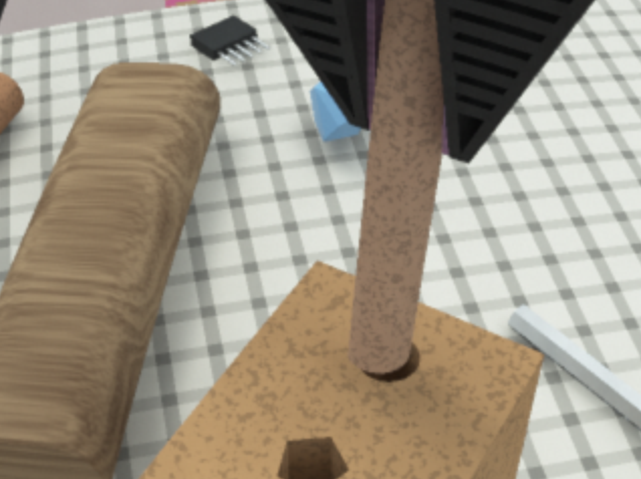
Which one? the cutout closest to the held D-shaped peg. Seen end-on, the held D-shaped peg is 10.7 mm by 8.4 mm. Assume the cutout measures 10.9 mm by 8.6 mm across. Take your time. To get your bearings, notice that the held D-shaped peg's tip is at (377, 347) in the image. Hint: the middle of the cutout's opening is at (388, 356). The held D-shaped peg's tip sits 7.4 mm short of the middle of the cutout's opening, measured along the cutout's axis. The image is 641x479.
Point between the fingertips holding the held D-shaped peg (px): (424, 124)
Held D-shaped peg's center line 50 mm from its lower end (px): (410, 94)
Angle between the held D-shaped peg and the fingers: 6 deg
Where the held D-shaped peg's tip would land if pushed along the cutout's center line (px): (376, 376)
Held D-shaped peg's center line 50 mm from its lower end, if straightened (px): (390, 95)
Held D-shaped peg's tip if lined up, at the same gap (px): (389, 327)
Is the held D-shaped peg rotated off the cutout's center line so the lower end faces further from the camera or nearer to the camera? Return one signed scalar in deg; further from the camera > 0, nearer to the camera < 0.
-1
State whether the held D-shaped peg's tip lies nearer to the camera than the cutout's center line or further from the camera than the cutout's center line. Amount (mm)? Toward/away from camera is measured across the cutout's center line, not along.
Nearer, 5 mm
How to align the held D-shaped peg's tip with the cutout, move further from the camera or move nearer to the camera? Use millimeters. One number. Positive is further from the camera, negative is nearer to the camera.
+5
